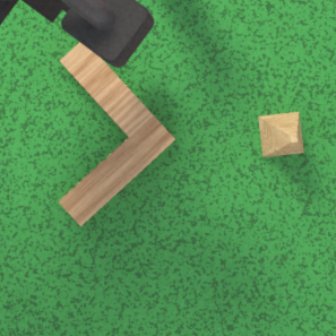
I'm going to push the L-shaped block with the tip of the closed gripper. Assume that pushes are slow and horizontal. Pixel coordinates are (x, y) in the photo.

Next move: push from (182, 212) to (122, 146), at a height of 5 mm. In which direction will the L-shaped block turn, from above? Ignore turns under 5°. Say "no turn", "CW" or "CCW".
no turn
